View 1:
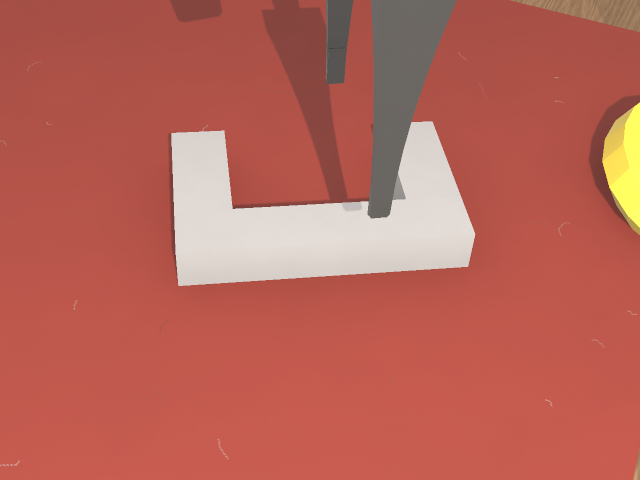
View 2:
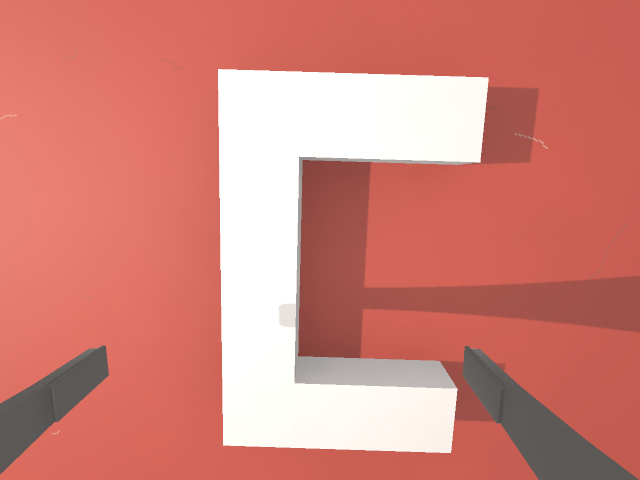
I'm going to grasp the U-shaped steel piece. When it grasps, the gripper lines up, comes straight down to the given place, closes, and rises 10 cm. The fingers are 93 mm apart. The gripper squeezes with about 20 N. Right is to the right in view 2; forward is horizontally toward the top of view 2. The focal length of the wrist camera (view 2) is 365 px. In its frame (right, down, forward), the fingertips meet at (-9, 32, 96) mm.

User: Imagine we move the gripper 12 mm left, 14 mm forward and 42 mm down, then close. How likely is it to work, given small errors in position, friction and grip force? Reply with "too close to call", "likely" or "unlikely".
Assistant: too close to call
